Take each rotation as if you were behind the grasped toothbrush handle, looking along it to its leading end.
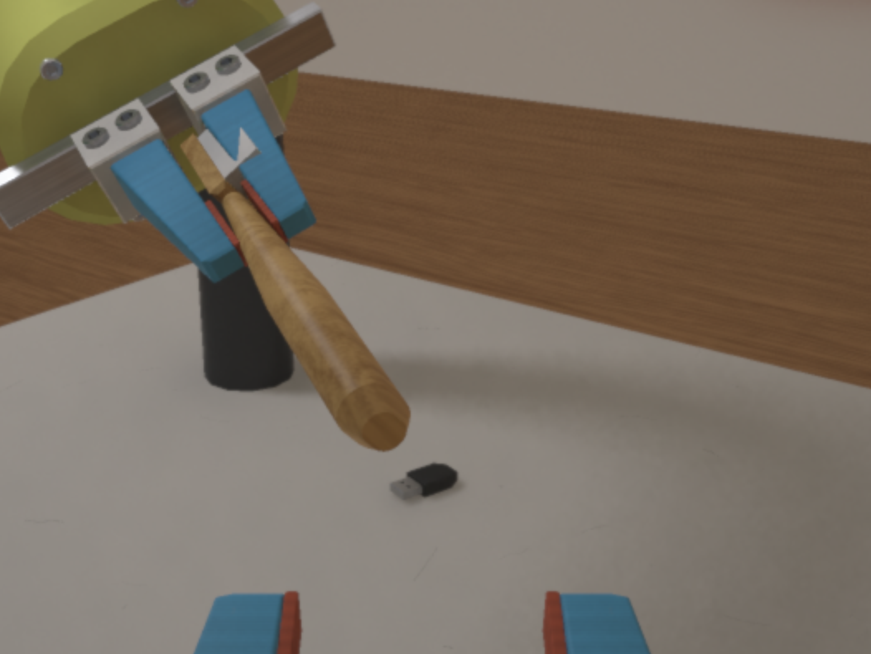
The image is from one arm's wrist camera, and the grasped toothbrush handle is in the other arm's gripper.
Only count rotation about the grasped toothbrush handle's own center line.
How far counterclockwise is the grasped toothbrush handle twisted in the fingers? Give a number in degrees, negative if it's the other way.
-17

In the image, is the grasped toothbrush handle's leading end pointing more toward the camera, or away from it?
Toward
